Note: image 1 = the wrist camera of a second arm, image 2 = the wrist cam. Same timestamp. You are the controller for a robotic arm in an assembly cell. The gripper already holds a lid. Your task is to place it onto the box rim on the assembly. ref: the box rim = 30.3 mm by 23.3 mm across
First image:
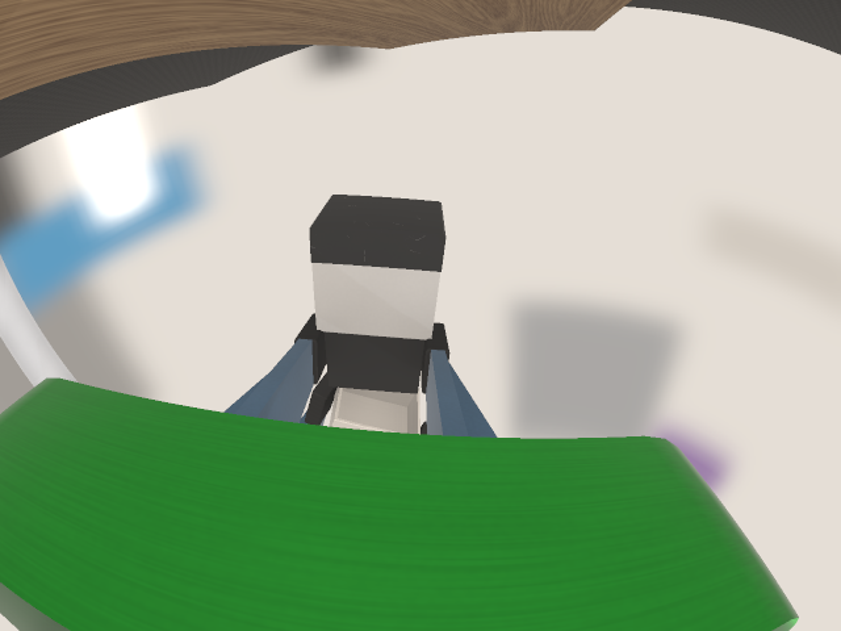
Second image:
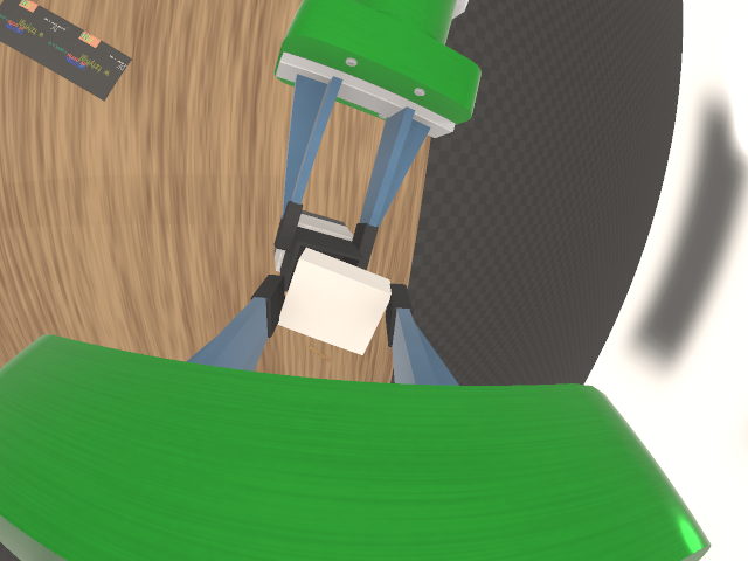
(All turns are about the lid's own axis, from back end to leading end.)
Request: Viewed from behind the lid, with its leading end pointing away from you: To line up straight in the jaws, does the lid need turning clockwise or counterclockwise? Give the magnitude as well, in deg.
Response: 18° counterclockwise

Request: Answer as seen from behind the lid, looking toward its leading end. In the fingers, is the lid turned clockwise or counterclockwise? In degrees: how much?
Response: 18° clockwise

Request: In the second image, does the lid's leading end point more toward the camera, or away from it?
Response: Away
